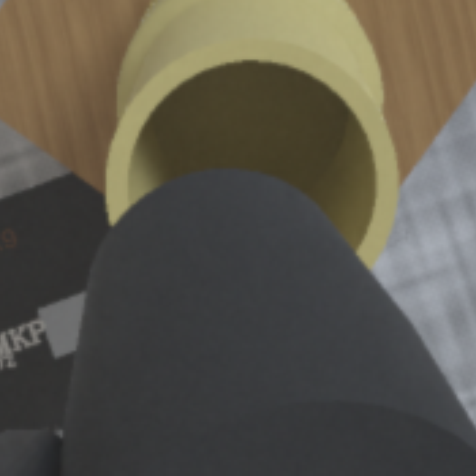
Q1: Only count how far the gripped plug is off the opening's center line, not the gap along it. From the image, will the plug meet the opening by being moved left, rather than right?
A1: No
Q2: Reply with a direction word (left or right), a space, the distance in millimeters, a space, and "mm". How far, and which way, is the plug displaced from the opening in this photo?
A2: left 2.4 mm
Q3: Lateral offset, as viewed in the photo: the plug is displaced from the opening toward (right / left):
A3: Left
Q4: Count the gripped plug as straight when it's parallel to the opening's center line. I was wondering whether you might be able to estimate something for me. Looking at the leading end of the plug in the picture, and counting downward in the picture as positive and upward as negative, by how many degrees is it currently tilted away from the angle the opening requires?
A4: -8°
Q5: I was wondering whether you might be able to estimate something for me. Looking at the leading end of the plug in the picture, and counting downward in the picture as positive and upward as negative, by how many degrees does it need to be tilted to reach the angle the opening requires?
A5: +8°
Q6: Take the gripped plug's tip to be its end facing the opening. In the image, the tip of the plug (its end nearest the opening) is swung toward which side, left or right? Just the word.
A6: left
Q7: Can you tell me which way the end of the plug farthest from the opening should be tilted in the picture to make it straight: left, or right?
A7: Left
